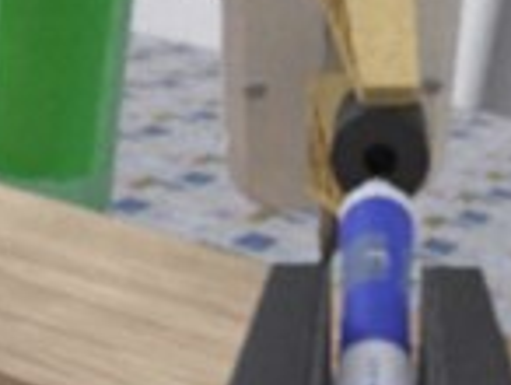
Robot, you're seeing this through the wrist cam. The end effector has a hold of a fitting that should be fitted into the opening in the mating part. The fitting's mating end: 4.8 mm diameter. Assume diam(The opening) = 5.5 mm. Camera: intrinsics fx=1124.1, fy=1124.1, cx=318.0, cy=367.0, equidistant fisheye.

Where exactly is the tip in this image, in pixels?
(377, 195)
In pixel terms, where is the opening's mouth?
(379, 160)
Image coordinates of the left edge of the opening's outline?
(362, 159)
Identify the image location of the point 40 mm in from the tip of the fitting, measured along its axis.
(375, 331)
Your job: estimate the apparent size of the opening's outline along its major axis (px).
35 px
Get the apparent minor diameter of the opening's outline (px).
33 px
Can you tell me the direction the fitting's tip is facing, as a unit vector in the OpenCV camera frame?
[0.05, -0.51, 0.86]
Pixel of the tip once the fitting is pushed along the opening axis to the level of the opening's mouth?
(378, 160)
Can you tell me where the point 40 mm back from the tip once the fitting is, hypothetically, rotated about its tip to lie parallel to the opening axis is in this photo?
(375, 315)
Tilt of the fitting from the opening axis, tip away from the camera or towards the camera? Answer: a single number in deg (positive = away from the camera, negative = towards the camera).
-3
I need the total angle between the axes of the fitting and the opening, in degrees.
3°
